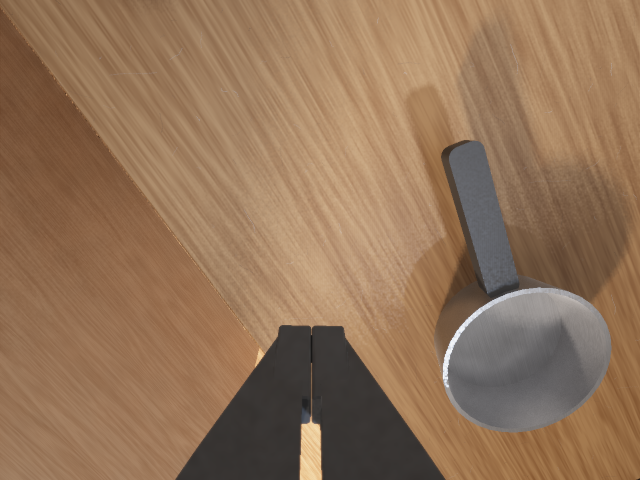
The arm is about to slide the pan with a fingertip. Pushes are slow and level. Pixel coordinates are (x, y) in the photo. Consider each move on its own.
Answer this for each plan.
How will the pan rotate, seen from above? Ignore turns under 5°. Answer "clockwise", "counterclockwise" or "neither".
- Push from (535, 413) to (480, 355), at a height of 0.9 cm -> clockwise
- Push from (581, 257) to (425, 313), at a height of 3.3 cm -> counterclockwise
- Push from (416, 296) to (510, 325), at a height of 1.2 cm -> clockwise
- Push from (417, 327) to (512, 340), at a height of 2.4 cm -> neither
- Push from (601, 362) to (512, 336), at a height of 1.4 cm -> neither
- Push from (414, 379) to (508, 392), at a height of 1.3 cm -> counterclockwise
